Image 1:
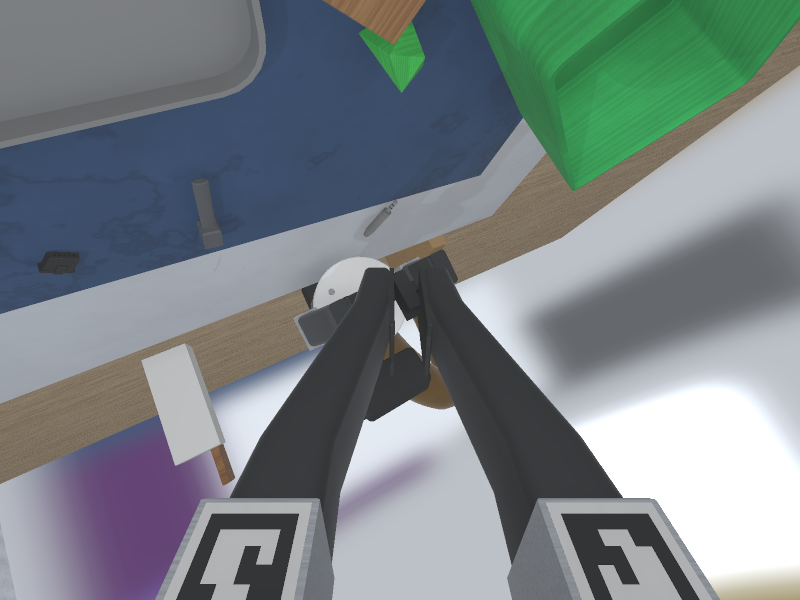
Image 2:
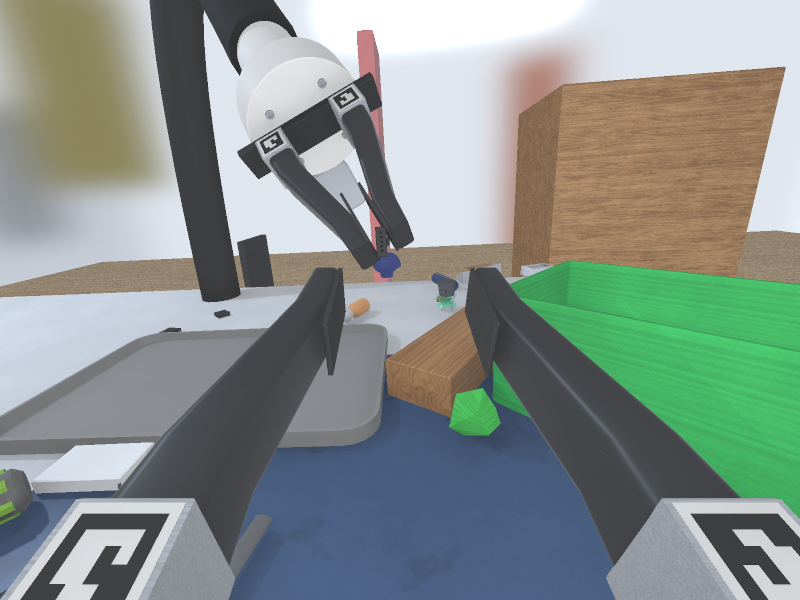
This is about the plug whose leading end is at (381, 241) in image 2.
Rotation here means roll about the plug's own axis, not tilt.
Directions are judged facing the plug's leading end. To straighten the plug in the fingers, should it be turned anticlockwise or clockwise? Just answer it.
anticlockwise
